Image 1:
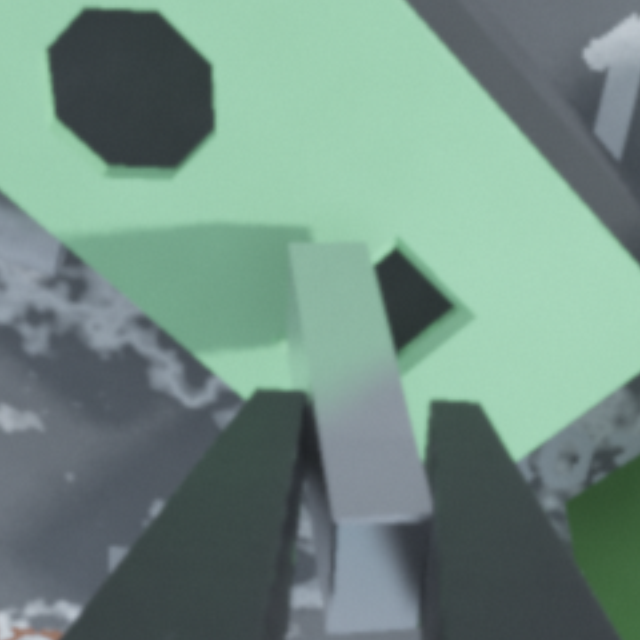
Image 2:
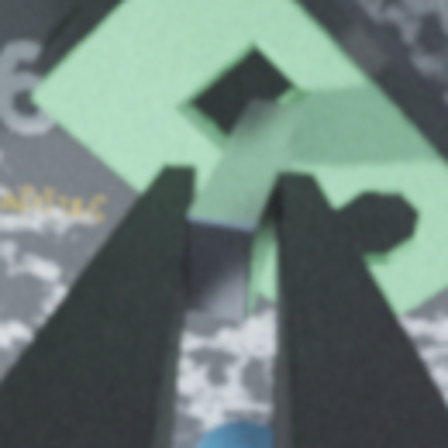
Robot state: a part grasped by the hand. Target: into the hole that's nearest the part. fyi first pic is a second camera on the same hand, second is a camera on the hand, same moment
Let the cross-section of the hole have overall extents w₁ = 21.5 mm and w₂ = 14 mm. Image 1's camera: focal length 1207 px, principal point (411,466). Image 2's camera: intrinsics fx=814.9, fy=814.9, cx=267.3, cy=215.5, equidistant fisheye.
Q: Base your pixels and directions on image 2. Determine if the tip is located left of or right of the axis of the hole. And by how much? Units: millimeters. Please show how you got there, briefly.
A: Tip at (273,141), hole at (242,100)
Gap along the axis ≈ 4.4 mm
Pushed straight in, it lands at (273,130)
Its miss has a component of 32.6 px right
Scale that way ≈ 4.6 px/mm
Offset = 32.6 / 4.6 = 7.1 mm
So: 7.1 mm right

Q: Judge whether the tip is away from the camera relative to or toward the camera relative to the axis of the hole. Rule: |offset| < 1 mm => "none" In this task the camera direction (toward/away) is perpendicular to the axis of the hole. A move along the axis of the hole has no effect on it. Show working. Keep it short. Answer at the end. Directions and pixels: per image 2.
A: Image 2: tip at (273,141), hole at (242,100)
Image 1: tip at (325,296), hole at (374,329)
Let g be the gap along the axis, d the offset away from image 2's camera, and s the offset to the right in image 2
s ≈ 7.1 mm
In image 2 it looks 8.2 mm out along the axis: 0.47 g + 0.88 d - 0.04 s = 8.2
In image 1 it looks -4.3 mm out along the axis: 0.47 g - 0.88 d = -4.3
Solving: g = 4.5 mm, d = 7.3 mm
So: away

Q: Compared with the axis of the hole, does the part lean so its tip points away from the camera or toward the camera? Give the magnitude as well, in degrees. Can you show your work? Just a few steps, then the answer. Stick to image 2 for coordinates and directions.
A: Tip at (273,141)
50 mm back along its center line: (222,259)
If it were straight, that would be at (270,295)
The difference has a component of 29.9 px toward the camera
At about 4.66 px/mm, that's 29.9 / 4.66 = 6.4 mm
Its rear end leans asin(6.4 / 50) = 7° that way, so its tip points away from the camera
So: 7° away

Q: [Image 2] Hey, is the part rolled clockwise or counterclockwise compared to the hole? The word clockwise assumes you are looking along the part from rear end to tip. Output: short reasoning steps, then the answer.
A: Across its tip, its midline runs from (251,137) to (295,144)
Matched to the hole, that would run from (258,124) to (287,157)
So it's rolled about 43° counterclockwise
So: counterclockwise

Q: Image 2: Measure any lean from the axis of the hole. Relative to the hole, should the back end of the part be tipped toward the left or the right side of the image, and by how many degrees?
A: Toward the right side, 9 degrees

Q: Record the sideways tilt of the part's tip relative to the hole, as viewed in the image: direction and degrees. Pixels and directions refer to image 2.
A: Right, 9°
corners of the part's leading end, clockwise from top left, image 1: (291,243), (362,242), (355,344), (289,346)
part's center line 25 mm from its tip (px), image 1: (346,409)
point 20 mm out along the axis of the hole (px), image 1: (371,400)
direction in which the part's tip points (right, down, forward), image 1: [-0.16, -0.67, 0.73]
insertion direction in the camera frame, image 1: [-0.01, -0.57, 0.82]
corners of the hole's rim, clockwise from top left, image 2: (184,108), (256,47), (301,91), (228,149)
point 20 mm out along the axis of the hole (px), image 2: (238,148)
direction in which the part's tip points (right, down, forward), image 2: [0.17, -0.46, 0.87]
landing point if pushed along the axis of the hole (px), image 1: (326,282)

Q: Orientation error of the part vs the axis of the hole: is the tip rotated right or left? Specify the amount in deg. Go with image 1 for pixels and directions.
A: 9° left
